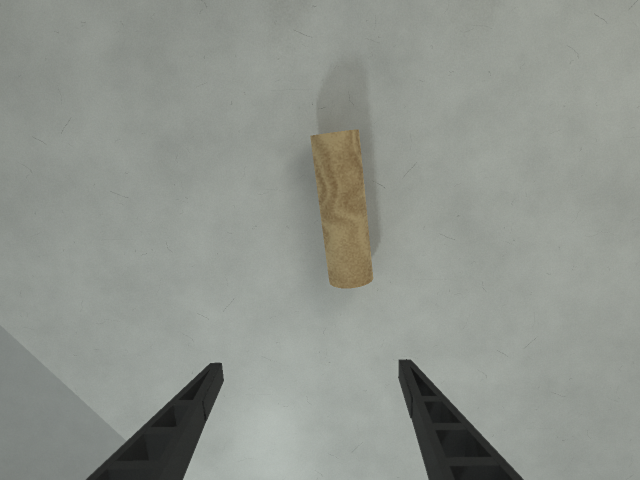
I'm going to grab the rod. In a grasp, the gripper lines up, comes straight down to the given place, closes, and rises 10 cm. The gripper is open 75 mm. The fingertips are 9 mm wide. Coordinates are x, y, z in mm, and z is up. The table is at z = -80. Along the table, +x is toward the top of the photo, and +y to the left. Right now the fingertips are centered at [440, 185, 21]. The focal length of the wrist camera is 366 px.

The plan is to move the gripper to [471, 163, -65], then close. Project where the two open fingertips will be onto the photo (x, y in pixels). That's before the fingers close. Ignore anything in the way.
[291, 245] and [411, 242]

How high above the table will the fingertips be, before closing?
15 mm

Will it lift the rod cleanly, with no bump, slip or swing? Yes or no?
Yes

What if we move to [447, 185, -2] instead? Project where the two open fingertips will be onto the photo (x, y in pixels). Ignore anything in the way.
[235, 329] and [390, 326]

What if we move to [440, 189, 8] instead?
[222, 354] and [384, 351]

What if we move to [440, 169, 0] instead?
[267, 346] and [423, 343]

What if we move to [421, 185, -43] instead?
[254, 333] and [377, 331]
